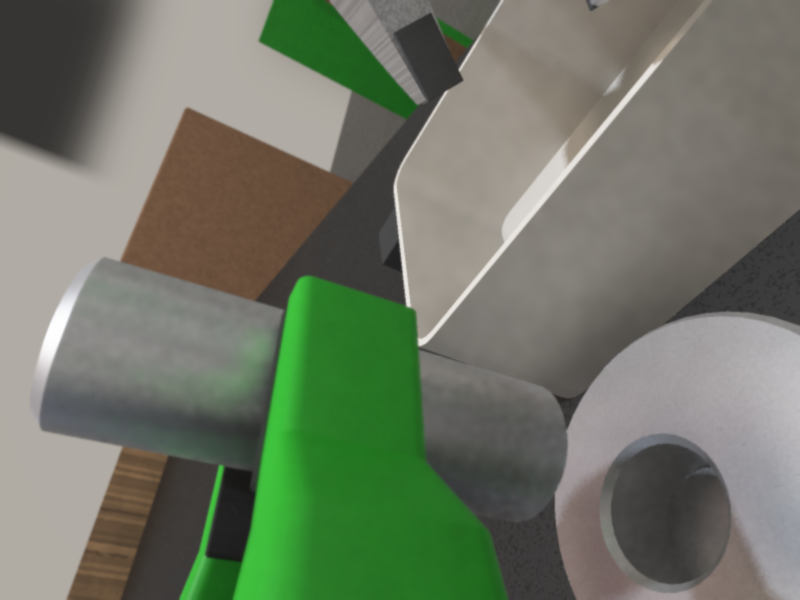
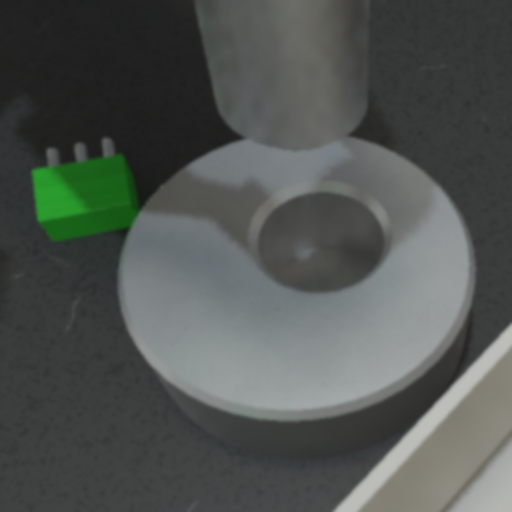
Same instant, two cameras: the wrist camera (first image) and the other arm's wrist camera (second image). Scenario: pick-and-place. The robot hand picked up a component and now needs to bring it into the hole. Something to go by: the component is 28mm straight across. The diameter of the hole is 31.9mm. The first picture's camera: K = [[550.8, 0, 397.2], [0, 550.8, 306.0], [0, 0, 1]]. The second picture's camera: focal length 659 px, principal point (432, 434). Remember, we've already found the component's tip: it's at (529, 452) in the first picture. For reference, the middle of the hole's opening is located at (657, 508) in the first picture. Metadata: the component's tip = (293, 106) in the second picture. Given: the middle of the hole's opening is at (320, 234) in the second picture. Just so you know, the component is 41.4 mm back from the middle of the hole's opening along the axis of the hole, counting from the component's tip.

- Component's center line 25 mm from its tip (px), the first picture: (423, 426)
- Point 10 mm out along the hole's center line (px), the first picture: (627, 500)
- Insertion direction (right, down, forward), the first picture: [0.87, 0.33, 0.37]
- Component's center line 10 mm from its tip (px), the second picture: (288, 56)
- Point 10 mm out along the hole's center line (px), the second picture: (316, 206)
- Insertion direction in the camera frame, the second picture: [-0.05, 0.40, 0.92]
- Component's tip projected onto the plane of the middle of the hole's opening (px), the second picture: (317, 248)
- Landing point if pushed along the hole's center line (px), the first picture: (665, 492)
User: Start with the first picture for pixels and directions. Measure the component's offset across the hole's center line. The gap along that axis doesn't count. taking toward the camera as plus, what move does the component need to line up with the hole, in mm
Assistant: -1 mm
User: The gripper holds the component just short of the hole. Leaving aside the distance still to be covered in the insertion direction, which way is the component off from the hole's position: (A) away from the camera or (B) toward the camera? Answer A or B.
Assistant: B
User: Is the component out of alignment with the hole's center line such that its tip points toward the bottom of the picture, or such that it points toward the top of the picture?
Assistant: Up
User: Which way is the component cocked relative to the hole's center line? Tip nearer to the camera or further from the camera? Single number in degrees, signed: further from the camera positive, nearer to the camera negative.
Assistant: -3
